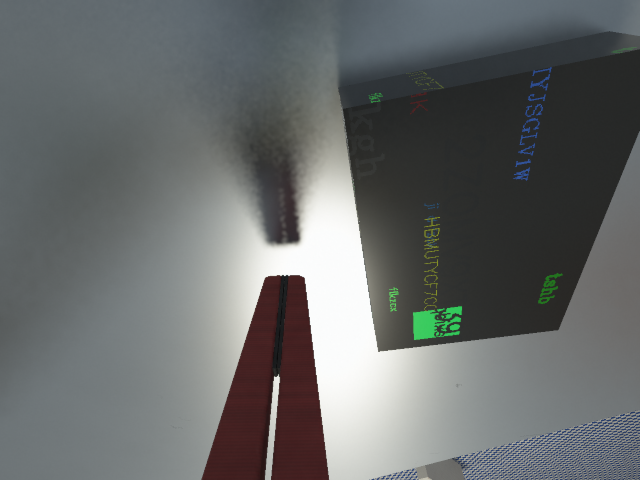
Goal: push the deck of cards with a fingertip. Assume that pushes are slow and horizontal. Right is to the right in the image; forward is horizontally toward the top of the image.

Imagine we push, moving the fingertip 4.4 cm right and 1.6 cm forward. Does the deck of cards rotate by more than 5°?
No.
